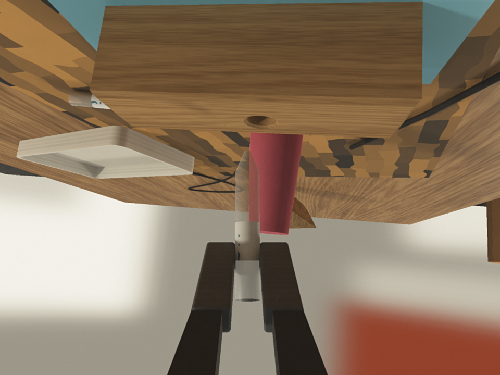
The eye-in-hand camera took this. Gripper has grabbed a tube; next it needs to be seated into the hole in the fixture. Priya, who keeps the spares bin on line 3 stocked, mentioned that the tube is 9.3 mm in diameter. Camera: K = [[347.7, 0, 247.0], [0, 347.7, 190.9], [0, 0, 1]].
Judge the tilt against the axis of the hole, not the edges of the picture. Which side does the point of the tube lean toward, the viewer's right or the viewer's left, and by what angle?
The viewer's left, 5°
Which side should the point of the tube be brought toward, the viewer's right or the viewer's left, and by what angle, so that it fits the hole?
The viewer's right, 5°
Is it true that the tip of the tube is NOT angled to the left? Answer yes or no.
no
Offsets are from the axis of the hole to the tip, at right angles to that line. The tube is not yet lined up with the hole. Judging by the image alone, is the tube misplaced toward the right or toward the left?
Toward the left
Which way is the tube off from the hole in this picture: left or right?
left
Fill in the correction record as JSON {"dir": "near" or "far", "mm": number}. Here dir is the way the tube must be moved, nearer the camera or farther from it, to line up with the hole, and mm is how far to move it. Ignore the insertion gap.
{"dir": "near", "mm": 10}
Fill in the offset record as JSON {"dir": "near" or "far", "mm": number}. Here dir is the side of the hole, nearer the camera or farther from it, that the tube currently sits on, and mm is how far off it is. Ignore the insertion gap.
{"dir": "far", "mm": 10}
